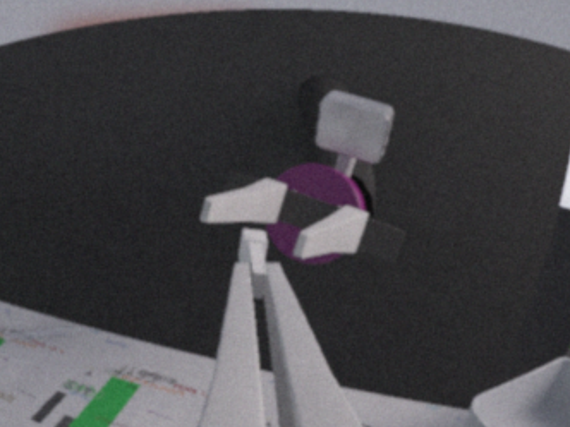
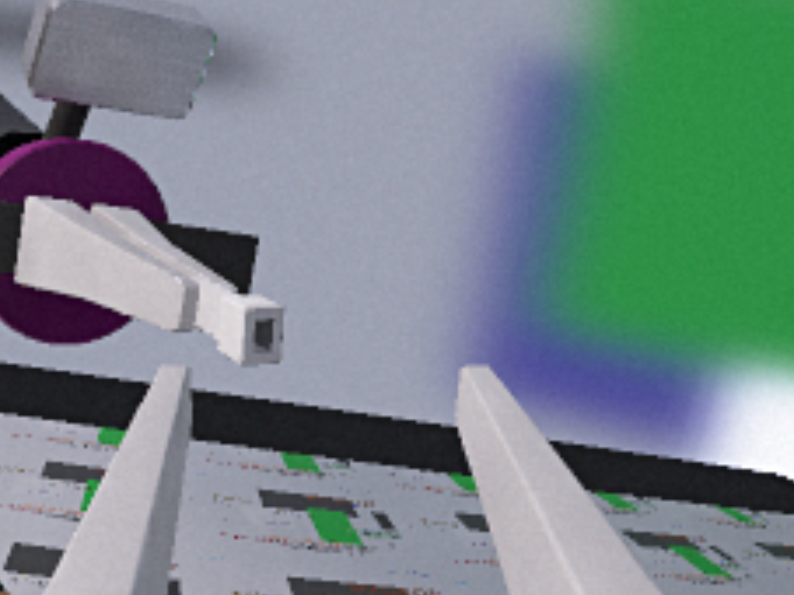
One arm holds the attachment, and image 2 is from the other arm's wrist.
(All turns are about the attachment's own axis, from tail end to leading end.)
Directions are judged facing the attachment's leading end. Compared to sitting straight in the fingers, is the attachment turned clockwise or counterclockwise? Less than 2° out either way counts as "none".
counterclockwise
